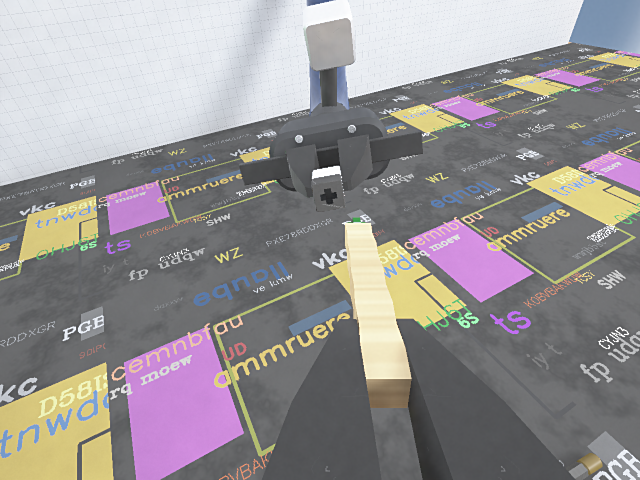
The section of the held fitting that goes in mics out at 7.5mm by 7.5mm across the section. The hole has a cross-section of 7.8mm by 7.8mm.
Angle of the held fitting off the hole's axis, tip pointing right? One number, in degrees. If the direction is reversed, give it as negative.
0
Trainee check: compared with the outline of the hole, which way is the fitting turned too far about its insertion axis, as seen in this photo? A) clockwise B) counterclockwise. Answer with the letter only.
A
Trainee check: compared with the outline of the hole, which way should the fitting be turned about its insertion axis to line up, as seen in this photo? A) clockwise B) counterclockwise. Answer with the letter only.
B
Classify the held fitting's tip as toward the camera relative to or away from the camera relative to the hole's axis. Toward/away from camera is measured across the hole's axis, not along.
Away
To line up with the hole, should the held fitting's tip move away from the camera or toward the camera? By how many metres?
Toward, 0.0067 m
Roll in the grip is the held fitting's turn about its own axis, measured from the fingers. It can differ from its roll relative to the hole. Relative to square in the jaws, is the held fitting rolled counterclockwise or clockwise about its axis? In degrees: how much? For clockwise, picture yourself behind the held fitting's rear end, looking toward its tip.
0 degrees
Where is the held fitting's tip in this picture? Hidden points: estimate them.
(355, 225)
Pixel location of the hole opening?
(328, 196)
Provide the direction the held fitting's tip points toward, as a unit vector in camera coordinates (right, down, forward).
[0.01, -0.46, 0.89]
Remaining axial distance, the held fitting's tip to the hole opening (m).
0.0198 m
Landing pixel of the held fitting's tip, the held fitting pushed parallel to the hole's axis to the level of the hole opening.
(352, 207)
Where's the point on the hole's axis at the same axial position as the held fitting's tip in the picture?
(329, 213)
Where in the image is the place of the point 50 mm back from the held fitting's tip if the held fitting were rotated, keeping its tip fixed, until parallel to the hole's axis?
(369, 297)
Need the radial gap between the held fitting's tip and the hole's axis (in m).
0.0126 m
